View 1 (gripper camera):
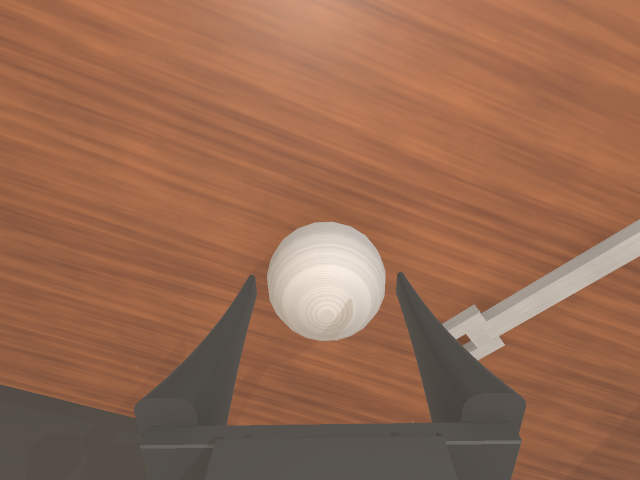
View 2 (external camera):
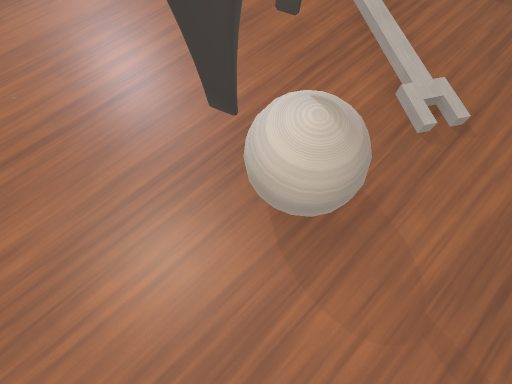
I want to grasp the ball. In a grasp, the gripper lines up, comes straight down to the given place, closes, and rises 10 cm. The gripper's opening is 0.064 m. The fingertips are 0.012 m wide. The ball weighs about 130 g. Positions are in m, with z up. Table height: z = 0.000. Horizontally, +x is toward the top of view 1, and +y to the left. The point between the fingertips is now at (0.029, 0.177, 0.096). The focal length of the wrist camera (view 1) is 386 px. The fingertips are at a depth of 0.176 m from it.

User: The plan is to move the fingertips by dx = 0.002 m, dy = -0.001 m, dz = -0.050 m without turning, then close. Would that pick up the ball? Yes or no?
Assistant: No

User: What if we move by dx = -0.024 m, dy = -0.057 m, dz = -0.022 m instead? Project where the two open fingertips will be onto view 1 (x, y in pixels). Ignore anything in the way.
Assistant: (372, 301) and (493, 299)

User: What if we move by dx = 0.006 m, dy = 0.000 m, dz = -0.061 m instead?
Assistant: (271, 222) and (379, 220)

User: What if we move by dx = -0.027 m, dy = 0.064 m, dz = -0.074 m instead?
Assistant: (179, 261) and (276, 259)

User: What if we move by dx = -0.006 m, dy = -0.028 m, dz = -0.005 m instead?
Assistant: (317, 291) and (452, 289)
